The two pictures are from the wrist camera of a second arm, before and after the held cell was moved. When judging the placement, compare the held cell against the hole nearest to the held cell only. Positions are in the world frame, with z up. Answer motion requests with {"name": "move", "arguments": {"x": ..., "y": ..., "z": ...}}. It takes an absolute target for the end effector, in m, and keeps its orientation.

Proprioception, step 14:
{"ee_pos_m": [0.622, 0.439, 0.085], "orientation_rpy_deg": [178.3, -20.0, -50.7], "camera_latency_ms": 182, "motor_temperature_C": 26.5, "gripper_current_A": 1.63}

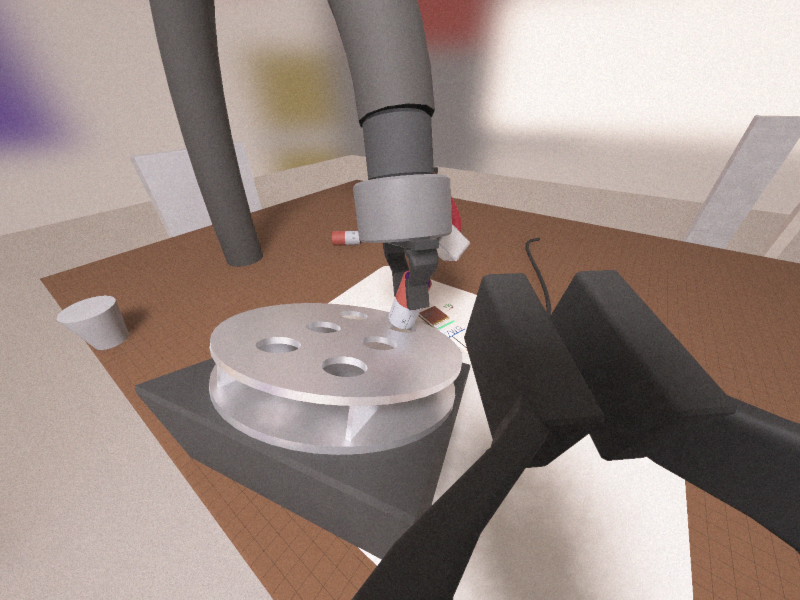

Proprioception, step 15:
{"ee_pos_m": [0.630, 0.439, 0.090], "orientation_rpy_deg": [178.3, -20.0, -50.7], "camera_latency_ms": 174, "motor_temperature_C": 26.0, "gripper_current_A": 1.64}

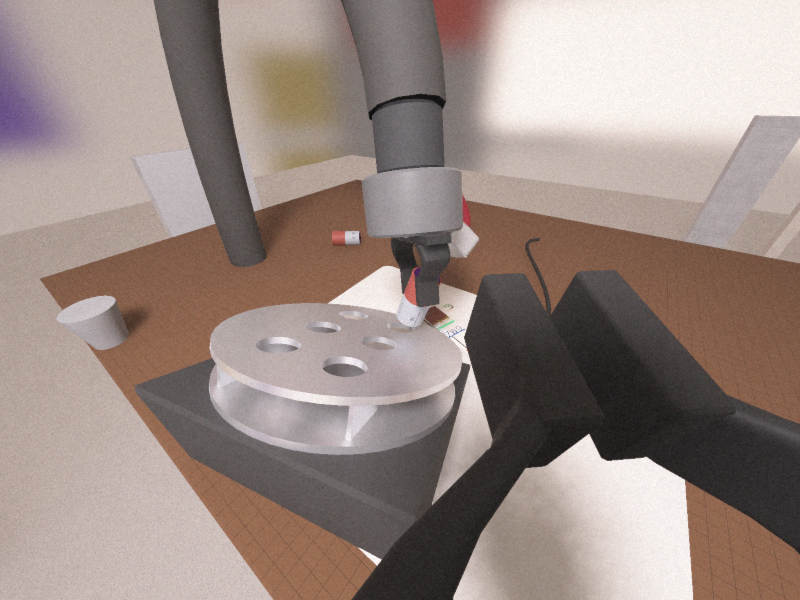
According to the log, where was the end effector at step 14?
[0.622, 0.439, 0.085]
